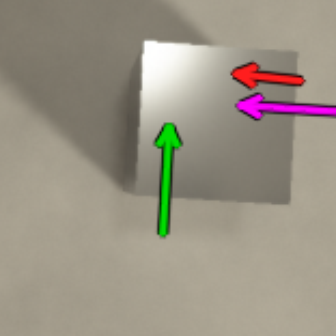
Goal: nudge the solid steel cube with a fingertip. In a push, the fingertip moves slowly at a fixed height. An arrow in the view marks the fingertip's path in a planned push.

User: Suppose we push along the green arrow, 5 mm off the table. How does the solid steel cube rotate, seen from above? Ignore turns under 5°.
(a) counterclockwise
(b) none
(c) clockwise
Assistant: c
